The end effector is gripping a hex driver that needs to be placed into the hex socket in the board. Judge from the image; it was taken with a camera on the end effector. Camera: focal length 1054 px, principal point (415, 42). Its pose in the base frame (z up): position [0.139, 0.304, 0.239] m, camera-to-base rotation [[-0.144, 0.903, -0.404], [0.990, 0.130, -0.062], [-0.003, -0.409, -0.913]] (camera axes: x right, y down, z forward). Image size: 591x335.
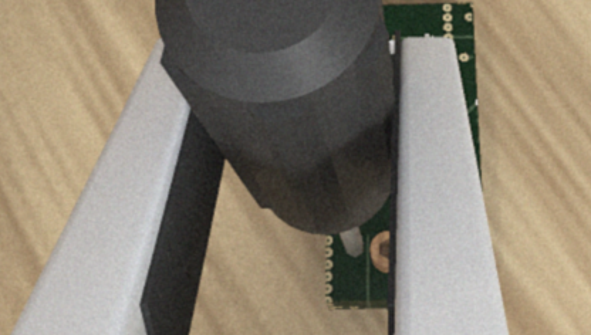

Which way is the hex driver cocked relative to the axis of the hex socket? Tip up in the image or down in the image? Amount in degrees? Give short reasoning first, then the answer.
Tip at (355, 248)
50 mm back along its center line: (333, 186)
If it were straight, that would be at (335, 167)
The difference has a component of 18.9 px down in the image
At about 6.8 px/mm, that's 18.9 / 6.8 = 2.8 mm
Its tail end leans asin(2.8 / 50) = 3° that way, so its tip points up in the image
So: 3° up
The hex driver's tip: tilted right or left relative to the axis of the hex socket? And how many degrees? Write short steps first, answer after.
Tip at (355, 248)
50 mm back along its center line: (333, 186)
If it were straight, that would be at (335, 167)
The difference has a component of 1.6 px left
At about 7.05 px/mm, that's 1.6 / 7.05 = 0.2 mm
Its tail end leans asin(0.2 / 50) = 0° that way
So: 0°
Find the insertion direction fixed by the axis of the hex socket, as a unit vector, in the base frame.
[0.00, 0.00, -1.00]
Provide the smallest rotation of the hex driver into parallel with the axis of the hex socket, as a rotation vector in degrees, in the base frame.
[0, -3, 0]
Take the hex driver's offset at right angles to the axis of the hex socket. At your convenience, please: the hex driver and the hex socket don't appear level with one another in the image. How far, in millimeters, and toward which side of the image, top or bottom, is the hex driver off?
Toward the bottom, 0.9 mm
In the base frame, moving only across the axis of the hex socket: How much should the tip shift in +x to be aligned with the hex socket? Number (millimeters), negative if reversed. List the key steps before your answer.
Move right ≈ 6.0 mm, along [-0.14, 0.99, 0.00]
Move down in the image ≈ -0.9 mm, along [0.99, 0.14, 0.00]
x: 6.0 × -0.14 + -0.9 × 0.99 = -1.7 mm
So: -1.7
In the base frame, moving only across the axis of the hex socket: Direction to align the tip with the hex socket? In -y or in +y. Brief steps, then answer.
Move right ≈ 6.0 mm, along [-0.14, 0.99, 0.00]
Move down in the image ≈ -0.9 mm, along [0.99, 0.14, 0.00]
y: 6.0 × 0.99 + -0.9 × 0.14 = 5.8 mm
So: +y
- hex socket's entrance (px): (388, 248)
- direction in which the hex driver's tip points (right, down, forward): [0.01, 0.36, 0.93]
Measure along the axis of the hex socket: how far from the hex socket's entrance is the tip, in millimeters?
Can't tell exactly when looking along the axis: roughly 0 to 7 mm. A side view would settle it.
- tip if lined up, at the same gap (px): (387, 243)
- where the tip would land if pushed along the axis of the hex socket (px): (356, 253)
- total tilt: 3°
